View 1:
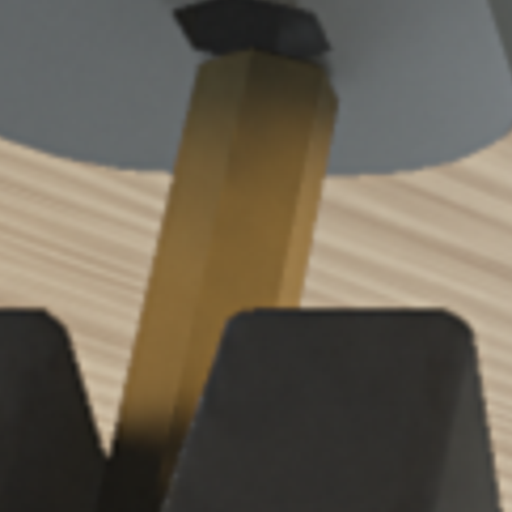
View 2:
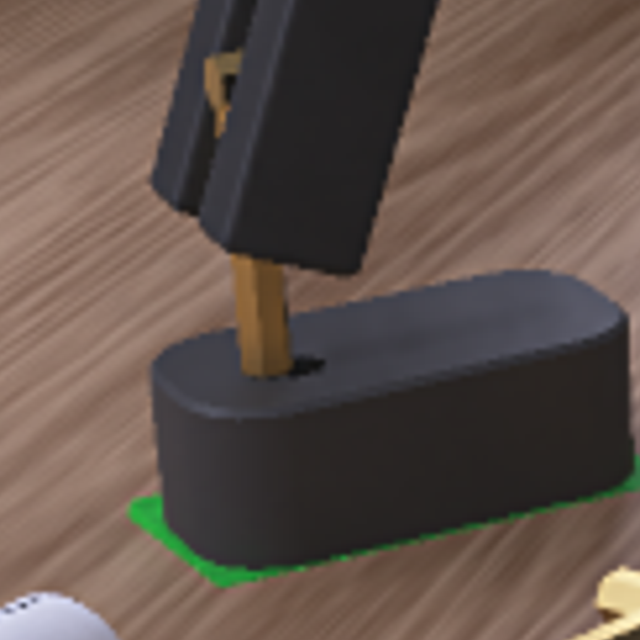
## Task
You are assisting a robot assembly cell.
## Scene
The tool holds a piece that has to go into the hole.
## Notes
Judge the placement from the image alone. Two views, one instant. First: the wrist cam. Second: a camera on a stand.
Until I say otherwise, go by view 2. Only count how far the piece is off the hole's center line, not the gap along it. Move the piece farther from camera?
Yes

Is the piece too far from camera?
No

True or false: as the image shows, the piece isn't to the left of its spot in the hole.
False
